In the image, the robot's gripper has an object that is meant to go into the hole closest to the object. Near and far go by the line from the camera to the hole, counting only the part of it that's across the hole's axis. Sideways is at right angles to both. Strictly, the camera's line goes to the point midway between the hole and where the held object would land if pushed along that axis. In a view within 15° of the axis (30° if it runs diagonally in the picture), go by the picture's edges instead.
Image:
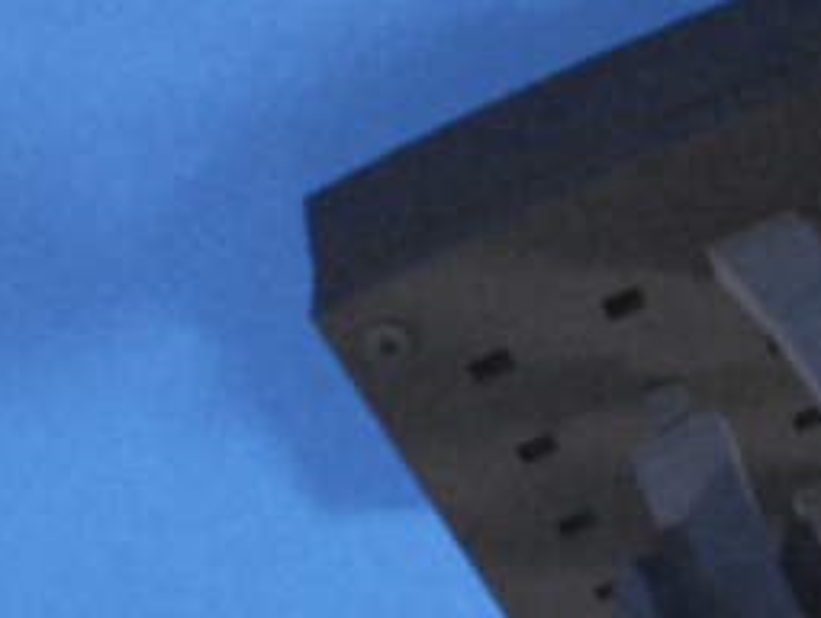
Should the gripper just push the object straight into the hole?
Not yet. Tilt the object's back end 5° right, pivoting on its tip. Roll it 6° clockwise, as seen from its back end. Then slide it straight in.
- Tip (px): (663, 394)
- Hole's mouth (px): (662, 391)
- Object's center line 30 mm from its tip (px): (732, 591)
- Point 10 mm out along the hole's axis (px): (690, 443)
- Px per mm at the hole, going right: 9.6
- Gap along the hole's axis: 0.3 mm
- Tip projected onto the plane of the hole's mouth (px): (662, 392)
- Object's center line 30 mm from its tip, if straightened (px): (761, 579)
